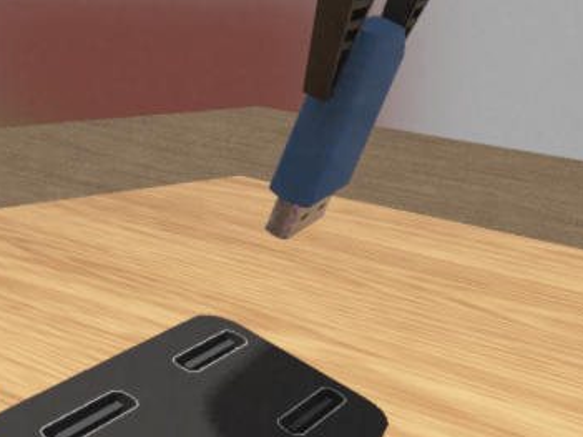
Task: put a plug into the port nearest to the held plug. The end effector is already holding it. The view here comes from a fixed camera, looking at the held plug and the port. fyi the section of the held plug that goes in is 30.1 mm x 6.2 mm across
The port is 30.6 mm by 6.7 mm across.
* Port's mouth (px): (211, 350)
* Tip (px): (294, 222)
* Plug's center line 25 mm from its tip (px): (334, 129)
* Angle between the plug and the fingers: 2°
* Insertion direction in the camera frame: [-0.37, 0.84, 0.39]
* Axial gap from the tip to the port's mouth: 0.0407 m
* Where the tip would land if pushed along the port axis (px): (237, 362)
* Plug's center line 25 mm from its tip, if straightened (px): (333, 129)
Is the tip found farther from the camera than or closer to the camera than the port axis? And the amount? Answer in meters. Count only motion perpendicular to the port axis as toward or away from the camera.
0.0011 m closer
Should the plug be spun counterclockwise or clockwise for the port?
Clockwise
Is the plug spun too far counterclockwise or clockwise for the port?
Counterclockwise
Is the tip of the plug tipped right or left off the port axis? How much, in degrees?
1° left
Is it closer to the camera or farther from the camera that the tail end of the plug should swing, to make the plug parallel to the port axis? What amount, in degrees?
1° closer
